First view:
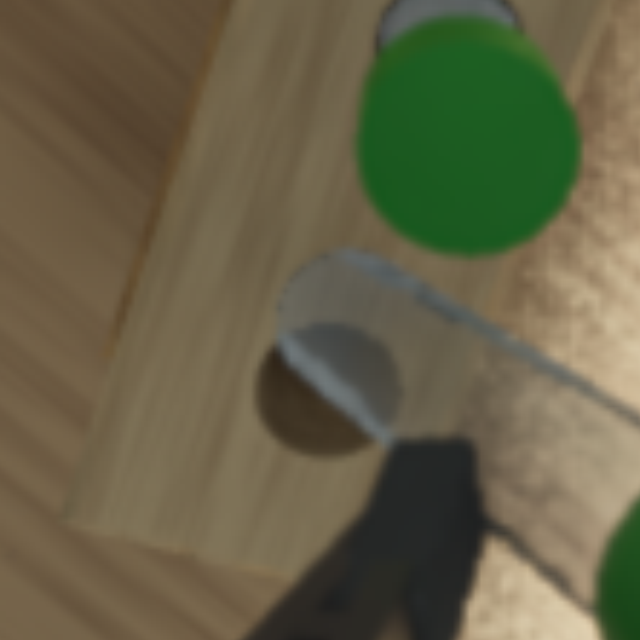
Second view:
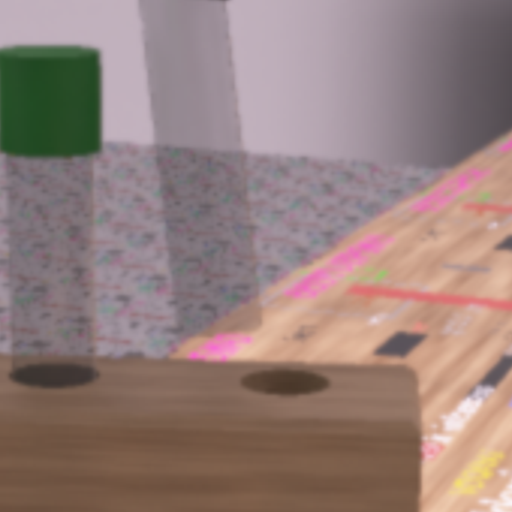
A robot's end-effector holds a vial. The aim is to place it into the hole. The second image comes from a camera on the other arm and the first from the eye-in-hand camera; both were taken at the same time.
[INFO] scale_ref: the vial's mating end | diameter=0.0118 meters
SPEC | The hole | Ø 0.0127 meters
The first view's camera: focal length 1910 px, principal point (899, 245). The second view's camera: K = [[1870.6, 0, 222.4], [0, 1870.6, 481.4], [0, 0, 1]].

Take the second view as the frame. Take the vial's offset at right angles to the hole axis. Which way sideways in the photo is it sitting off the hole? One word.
left
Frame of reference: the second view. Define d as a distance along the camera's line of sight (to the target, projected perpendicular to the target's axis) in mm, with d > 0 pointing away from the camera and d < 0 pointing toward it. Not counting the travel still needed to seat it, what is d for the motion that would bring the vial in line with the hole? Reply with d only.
1.0
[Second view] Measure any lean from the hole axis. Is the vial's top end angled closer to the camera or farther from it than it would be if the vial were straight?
It's angled farther from the camera.
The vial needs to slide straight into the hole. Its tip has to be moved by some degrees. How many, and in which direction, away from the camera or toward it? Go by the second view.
17 degrees, away from the camera.
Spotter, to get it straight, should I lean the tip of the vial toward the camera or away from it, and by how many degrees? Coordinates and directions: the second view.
Away from the camera, 17°
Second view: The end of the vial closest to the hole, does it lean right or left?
It leans right.
